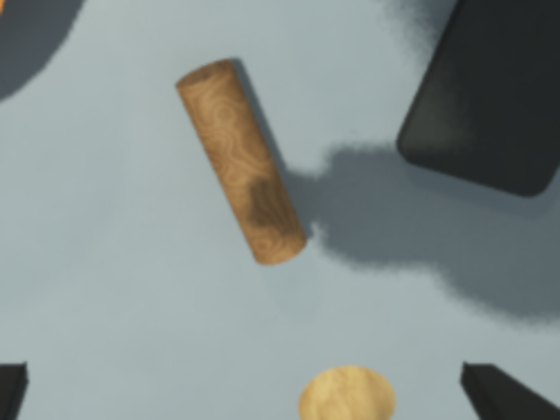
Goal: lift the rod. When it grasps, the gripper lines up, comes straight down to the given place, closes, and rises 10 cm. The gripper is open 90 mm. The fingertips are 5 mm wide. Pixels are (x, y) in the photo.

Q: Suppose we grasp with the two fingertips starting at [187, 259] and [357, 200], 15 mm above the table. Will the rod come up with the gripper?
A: Yes.
